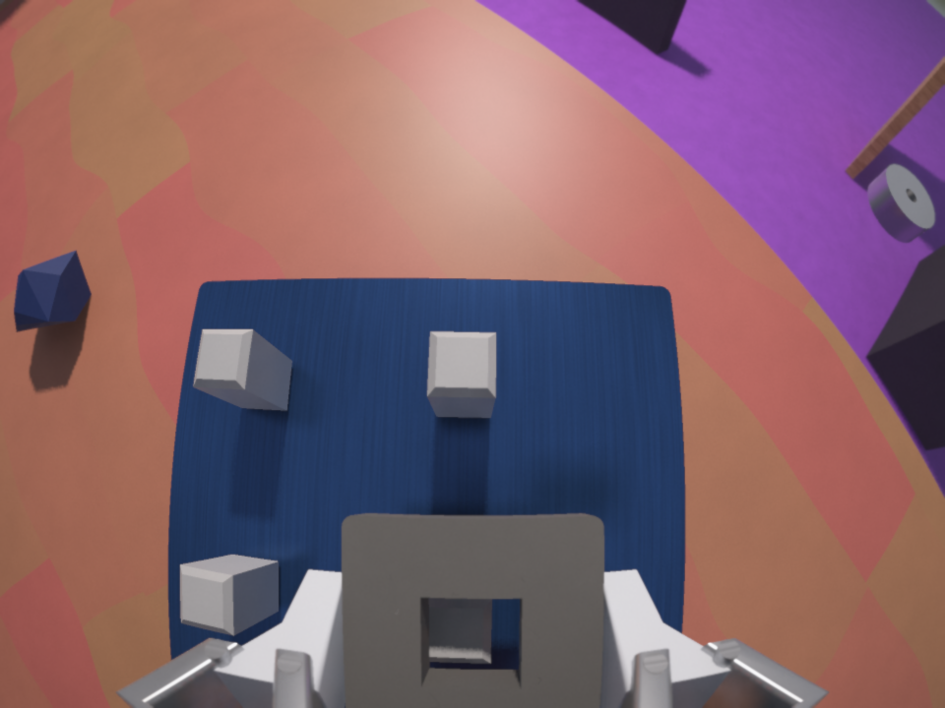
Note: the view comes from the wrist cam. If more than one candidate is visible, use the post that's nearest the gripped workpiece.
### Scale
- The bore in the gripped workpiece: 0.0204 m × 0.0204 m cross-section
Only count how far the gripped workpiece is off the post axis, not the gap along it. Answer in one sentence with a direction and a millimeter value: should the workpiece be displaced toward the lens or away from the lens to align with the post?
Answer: It should be displaced 2.1 mm away from the lens.
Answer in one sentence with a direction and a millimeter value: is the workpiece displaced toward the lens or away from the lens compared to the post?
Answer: It is displaced 2.1 mm toward the lens.
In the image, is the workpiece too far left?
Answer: No
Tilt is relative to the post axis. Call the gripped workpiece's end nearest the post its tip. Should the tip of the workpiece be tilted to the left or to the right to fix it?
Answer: The tip should be tilted to the left.
